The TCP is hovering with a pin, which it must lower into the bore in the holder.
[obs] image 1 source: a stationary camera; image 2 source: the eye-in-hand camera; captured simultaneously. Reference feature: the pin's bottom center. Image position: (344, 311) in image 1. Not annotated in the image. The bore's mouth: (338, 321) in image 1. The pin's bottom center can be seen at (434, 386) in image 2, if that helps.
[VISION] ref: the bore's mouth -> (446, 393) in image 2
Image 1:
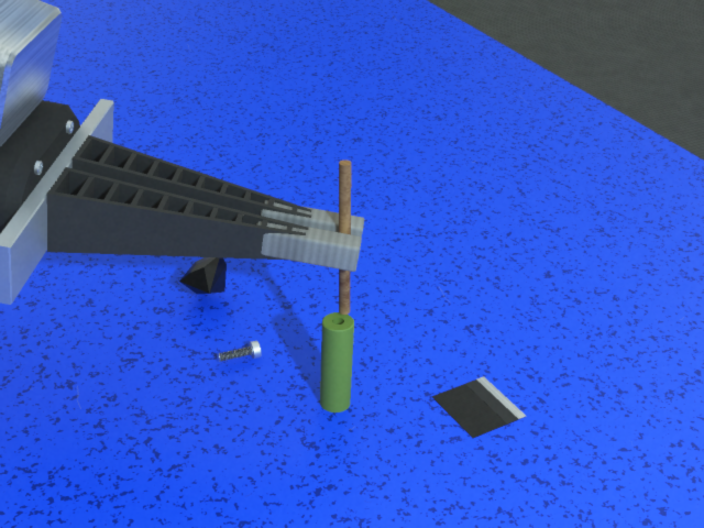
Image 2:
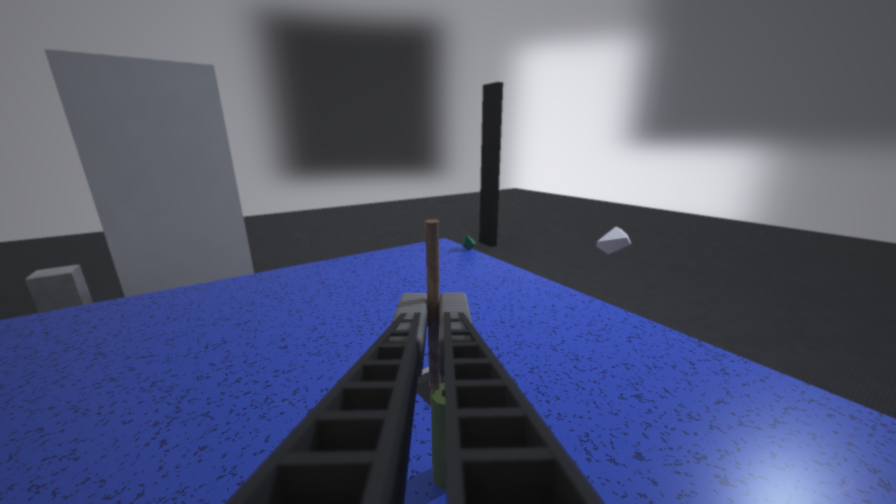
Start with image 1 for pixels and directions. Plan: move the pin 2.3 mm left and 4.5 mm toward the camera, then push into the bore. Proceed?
Yes. It's already straight, so go ahead.
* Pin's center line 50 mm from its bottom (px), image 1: (345, 201)
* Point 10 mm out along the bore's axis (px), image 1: (339, 300)
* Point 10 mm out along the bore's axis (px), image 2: (446, 371)
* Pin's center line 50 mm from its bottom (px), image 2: (432, 267)
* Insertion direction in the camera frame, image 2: [0.01, 0.95, 0.31]
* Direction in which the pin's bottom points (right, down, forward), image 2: [0.00, 0.94, 0.34]
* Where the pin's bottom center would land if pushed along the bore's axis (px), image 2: (435, 389)
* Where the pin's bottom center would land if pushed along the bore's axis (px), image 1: (344, 314)

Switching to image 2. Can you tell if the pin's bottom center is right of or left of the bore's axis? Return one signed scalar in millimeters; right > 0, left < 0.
-4.6
